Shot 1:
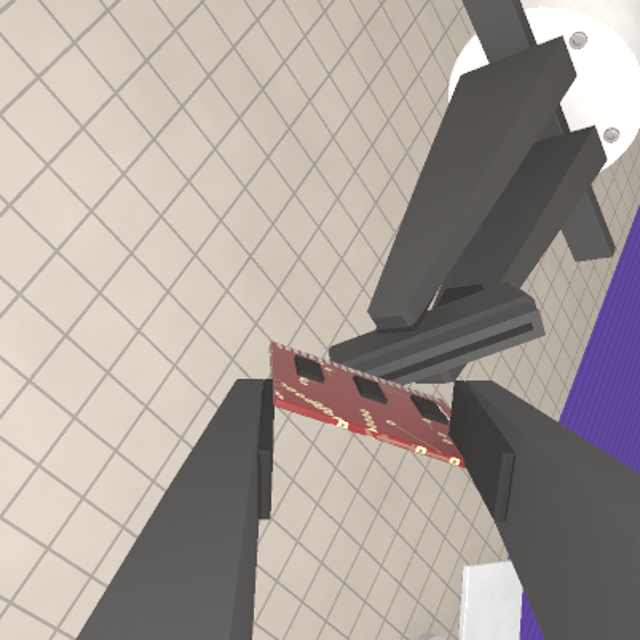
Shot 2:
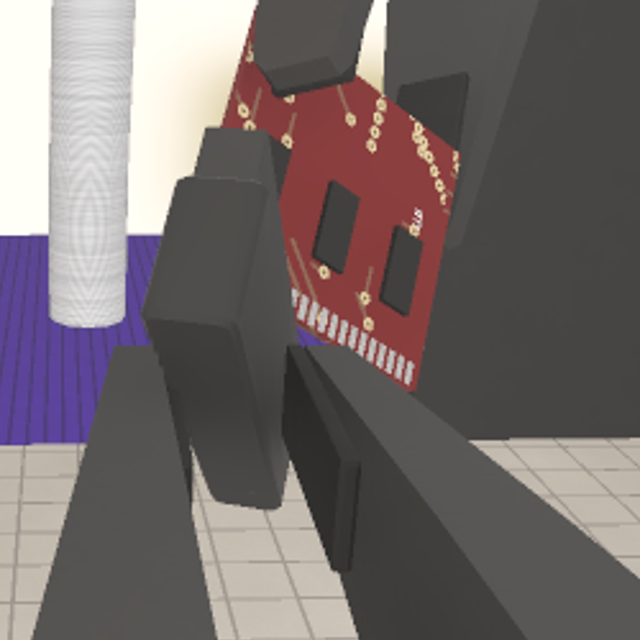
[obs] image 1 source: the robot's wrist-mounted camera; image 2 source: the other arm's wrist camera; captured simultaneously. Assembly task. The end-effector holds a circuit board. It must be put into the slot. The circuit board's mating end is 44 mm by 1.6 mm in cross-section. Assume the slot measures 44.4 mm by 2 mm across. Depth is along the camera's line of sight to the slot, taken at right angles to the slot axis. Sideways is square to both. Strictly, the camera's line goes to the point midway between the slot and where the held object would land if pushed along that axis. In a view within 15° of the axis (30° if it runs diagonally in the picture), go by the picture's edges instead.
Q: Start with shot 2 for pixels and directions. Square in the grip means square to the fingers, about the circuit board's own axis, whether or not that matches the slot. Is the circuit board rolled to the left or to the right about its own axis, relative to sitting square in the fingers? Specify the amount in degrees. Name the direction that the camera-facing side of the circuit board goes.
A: left, 19°

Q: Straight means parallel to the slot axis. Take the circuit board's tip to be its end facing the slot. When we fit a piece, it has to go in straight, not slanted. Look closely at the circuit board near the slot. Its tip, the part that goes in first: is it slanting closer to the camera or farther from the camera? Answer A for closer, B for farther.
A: B

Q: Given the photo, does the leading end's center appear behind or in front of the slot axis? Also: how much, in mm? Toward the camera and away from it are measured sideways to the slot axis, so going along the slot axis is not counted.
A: behind, 19 mm

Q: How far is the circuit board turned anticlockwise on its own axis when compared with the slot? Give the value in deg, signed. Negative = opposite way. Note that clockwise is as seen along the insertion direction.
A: -41

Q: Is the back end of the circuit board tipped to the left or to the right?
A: right

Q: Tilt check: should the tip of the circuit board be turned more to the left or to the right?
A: right
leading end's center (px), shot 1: x=356, y=373
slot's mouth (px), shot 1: x=441, y=358
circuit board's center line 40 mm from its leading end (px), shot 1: x=387, y=434
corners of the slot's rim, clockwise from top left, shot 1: x=352, y=386, x=531, y=322, x=533, y=329, x=355, y=393
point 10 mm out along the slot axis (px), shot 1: x=451, y=372
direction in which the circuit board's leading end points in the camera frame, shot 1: [-0.04, -0.31, 0.95]
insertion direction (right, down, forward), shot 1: [0.00, -0.37, 0.93]
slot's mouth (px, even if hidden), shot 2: x=259, y=256
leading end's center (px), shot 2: x=305, y=329
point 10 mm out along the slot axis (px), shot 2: x=274, y=190
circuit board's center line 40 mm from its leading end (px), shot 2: x=361, y=96
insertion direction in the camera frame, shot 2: [-0.25, 0.88, -0.41]
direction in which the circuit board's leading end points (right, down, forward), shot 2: [-0.28, 0.90, -0.35]
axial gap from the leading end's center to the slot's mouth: 1 mm
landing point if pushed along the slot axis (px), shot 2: x=304, y=337
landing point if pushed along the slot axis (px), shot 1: x=356, y=371
